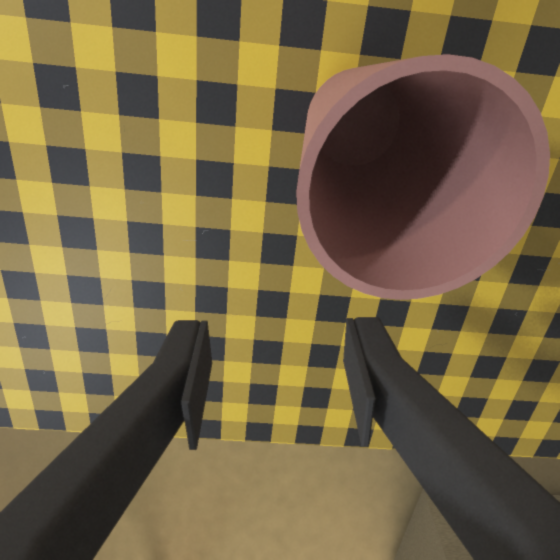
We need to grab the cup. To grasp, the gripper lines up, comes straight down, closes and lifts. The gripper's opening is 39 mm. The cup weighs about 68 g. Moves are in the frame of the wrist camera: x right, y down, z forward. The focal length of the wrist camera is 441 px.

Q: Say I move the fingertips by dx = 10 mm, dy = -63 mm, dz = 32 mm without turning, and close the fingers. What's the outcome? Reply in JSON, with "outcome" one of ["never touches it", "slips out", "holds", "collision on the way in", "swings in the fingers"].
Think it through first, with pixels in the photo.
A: Open fingertips: (252, 156) and (359, 154)
Their height above the table: 69 mm
Way in: clear.
The fingers overlap it by 43 mm from their tips.
Width at the pads: 7 mm
Once gripped, the pads press on it about 5° from head-on.
Weight: about 68 g
Center of mass: (378, 146), 31 mm horizontally from the middle of where it's gripped
The pads can hold that.
Answer: {"outcome": "holds"}

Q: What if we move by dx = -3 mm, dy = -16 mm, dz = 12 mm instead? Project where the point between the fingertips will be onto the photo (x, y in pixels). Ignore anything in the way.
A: (268, 284)

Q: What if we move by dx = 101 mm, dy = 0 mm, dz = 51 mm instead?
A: (527, 323)

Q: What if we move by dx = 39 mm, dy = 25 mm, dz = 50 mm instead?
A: (373, 385)

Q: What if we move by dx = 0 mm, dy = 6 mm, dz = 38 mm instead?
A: (279, 343)
